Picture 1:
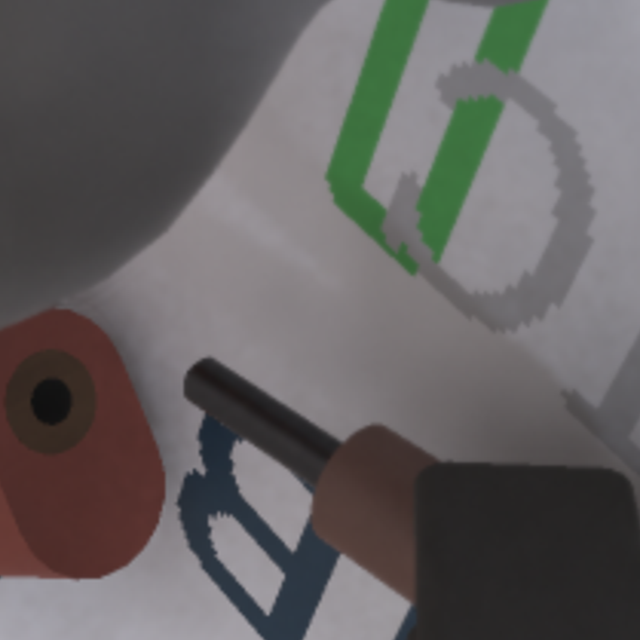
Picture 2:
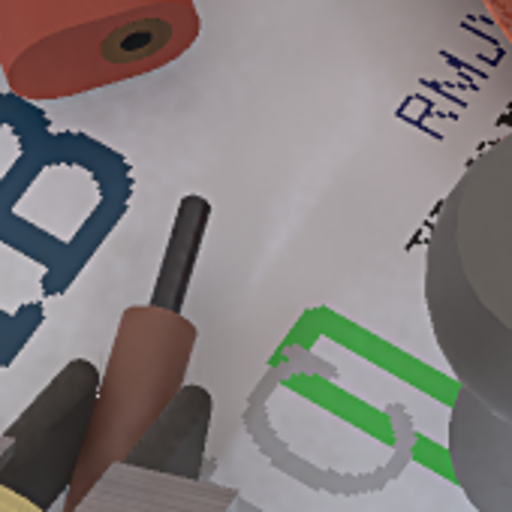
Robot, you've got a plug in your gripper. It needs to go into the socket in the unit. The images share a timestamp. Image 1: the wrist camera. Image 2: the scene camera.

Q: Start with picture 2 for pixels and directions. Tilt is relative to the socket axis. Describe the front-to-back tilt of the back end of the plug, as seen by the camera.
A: Leaning toward the camera

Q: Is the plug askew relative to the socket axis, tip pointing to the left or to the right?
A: Right

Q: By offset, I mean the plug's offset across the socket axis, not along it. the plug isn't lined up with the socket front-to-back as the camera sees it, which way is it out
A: back, away from the camera

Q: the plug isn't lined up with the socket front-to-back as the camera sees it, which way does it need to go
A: forward, toward the camera

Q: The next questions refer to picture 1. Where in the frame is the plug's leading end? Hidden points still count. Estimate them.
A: (196, 376)

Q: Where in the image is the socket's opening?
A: (51, 401)

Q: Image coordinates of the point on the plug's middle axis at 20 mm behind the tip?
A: (373, 495)

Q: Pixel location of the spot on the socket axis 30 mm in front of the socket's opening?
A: (227, 376)

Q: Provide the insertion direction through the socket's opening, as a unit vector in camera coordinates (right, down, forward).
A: [-0.60, 0.27, 0.76]

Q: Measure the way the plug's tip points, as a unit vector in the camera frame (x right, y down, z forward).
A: [-0.71, -0.29, 0.64]

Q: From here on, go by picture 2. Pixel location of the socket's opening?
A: (136, 40)

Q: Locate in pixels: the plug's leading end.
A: (197, 200)

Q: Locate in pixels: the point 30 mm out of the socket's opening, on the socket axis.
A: (213, 237)

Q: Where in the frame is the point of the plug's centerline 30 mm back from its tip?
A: (134, 409)

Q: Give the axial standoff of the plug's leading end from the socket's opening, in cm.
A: 2.38 cm

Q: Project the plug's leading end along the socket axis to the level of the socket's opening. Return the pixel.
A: (136, 45)

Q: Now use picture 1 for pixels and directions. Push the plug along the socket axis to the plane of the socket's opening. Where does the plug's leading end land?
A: (61, 396)

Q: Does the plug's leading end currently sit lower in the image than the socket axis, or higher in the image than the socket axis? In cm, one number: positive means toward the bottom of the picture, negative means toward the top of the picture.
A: -0.04
